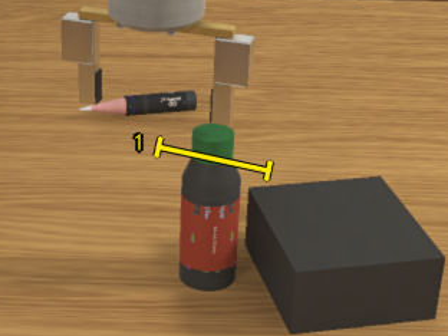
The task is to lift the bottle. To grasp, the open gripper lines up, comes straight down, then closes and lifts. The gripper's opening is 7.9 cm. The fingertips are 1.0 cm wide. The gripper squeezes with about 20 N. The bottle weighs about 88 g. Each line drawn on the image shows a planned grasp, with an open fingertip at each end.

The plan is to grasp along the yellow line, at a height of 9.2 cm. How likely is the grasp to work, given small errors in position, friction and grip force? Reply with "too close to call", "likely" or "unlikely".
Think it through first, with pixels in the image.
Open fingertips: [158, 147] and [268, 170]
Way in: clear.
The fingers overlap it by 2.1 cm from their tips.
Width at the pads: 2.8 cm
Once gripped, the pads press on it about 10° from head-on.
Weight: about 88 g
Center of mass: [209, 214], 0.2 cm horizontally from the middle of where it's gripped
The pads can hold that.
Answer: likely
